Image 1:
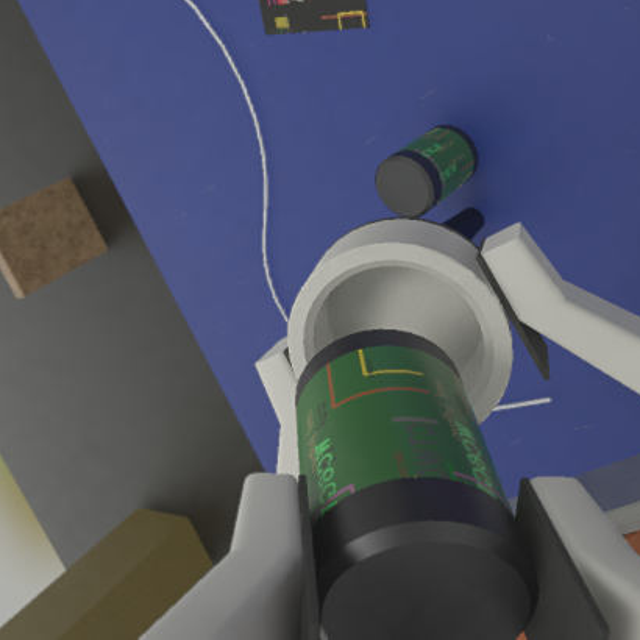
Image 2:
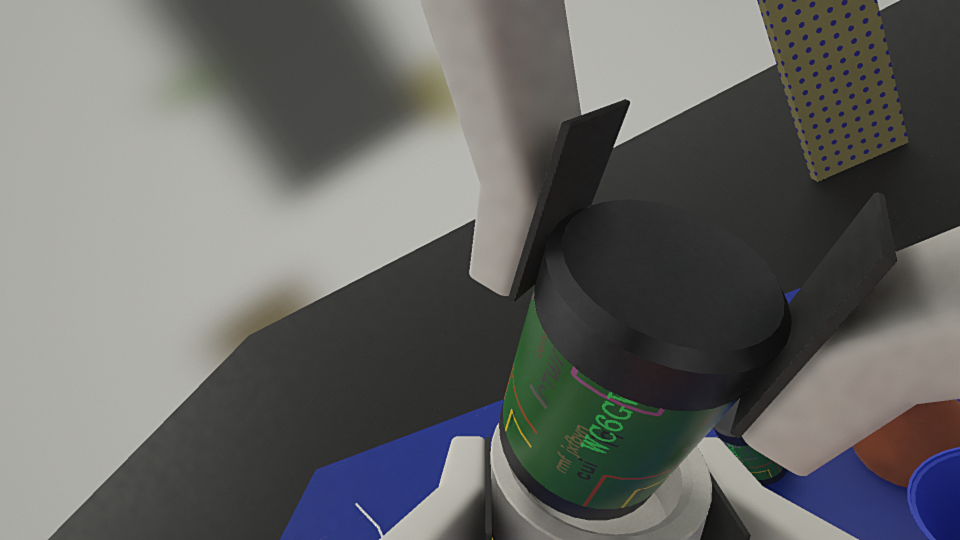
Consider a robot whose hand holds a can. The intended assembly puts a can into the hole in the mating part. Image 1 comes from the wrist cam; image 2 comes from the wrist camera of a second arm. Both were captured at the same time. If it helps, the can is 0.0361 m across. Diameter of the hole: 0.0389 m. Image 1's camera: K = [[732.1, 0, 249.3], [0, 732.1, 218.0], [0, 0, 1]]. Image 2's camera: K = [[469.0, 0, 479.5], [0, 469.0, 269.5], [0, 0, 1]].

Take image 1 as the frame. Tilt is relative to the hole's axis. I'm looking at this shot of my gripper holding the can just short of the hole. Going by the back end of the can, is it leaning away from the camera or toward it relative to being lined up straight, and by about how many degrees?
Away from the camera, 8°

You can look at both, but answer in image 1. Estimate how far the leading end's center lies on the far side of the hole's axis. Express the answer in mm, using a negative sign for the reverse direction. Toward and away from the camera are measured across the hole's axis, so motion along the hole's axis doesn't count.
7

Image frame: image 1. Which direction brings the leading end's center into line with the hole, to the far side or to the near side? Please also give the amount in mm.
7 mm to the near side
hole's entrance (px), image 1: (395, 349)
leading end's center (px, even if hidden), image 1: (376, 391)
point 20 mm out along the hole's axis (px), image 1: (384, 390)
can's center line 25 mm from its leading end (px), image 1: (395, 477)
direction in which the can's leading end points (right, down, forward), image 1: [0.01, -0.44, 0.90]
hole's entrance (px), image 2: (596, 452)
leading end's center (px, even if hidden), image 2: (577, 437)
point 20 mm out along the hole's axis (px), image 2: (605, 385)
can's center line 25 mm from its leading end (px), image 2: (611, 373)
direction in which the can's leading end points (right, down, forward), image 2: [-0.11, 0.73, 0.68]
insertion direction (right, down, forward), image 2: [0.00, 0.91, 0.42]
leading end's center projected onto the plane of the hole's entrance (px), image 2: (574, 465)
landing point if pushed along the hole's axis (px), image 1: (381, 374)

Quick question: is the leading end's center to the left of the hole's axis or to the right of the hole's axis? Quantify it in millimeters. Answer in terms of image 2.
5 mm left
